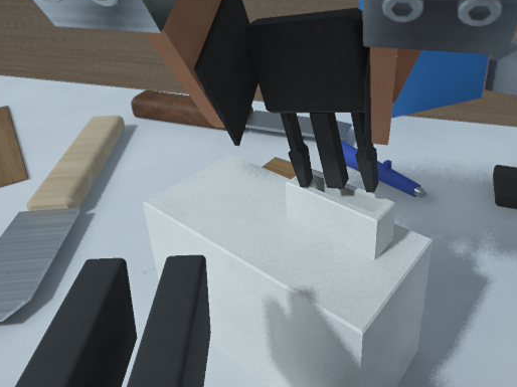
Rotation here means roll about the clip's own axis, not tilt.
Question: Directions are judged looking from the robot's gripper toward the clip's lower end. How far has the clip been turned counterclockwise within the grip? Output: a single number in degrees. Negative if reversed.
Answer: -10

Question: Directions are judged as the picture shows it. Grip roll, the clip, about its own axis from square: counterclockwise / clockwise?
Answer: clockwise

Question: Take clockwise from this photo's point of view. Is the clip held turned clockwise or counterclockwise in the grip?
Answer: clockwise

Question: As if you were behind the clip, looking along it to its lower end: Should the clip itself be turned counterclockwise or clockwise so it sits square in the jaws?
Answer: counterclockwise
